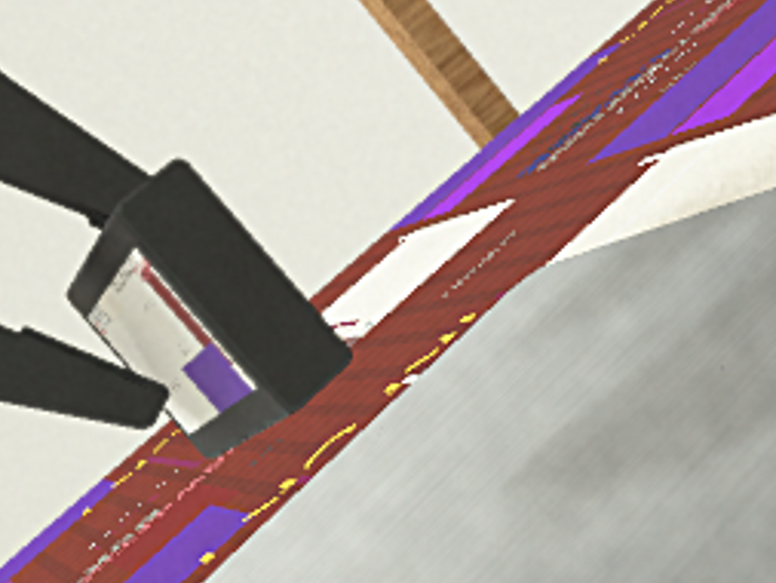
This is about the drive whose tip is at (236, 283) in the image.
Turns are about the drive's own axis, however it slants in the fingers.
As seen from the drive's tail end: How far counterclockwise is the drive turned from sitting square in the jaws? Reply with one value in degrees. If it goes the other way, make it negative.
22
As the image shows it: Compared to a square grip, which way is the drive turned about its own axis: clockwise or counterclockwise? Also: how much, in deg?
clockwise, 22°
